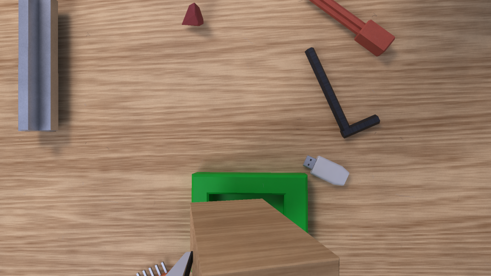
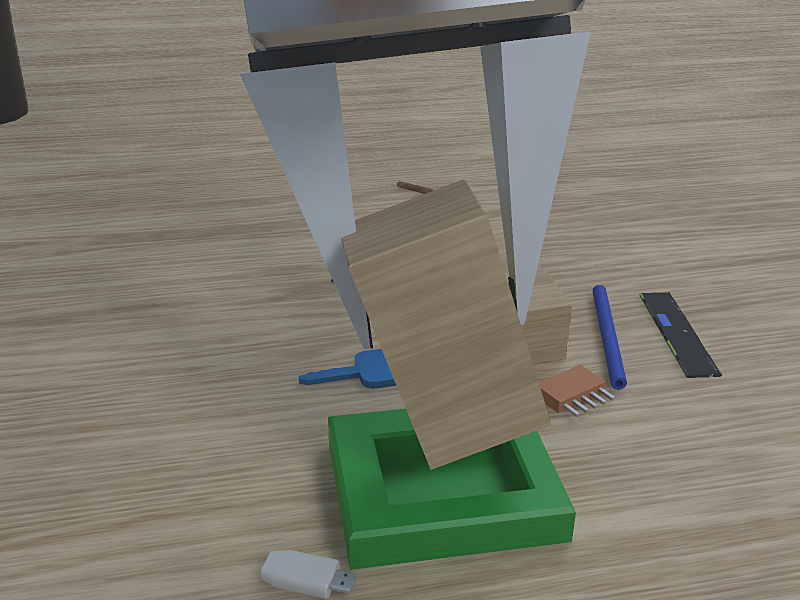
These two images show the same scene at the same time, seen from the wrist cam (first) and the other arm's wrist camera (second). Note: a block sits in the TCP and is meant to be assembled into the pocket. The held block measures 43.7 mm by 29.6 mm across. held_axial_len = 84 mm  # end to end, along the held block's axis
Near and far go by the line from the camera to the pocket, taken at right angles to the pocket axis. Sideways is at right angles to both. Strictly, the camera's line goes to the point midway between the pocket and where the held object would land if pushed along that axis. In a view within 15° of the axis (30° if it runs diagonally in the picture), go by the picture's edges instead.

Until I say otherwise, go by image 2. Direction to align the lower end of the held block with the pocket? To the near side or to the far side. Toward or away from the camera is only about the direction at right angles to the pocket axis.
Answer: far side

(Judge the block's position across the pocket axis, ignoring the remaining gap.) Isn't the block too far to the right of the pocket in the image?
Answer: Yes

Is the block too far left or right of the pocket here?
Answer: right

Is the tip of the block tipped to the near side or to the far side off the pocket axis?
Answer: far side

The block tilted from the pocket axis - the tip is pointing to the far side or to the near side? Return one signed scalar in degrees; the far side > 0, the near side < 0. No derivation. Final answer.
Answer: 3

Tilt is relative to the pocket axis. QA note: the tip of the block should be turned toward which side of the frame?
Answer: Left

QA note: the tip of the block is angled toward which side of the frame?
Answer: Right

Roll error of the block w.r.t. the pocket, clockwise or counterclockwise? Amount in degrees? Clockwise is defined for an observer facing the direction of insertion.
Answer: 0°

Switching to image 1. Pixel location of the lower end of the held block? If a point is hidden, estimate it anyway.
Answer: (227, 224)

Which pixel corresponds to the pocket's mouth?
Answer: (245, 222)

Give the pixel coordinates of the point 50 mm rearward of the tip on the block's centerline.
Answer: (247, 263)

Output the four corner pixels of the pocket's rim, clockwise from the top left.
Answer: (208, 194), (284, 195), (284, 251), (208, 248)

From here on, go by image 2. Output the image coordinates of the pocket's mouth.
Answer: (449, 460)

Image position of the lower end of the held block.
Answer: (481, 423)

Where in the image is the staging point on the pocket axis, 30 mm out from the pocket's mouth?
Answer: (452, 394)

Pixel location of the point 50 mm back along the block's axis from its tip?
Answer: (440, 309)

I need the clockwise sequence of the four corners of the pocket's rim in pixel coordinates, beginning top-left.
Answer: (373, 436), (503, 422), (531, 486), (389, 502)

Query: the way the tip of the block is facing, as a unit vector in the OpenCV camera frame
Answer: [0.31, 0.81, 0.50]

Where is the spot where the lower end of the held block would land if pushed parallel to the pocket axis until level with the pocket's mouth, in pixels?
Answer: (478, 464)

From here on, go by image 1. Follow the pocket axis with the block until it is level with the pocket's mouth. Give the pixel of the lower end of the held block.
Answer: (231, 216)

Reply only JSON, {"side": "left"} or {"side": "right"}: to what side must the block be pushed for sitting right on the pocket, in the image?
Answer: {"side": "right"}

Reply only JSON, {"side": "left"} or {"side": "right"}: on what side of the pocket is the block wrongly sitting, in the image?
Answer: {"side": "left"}
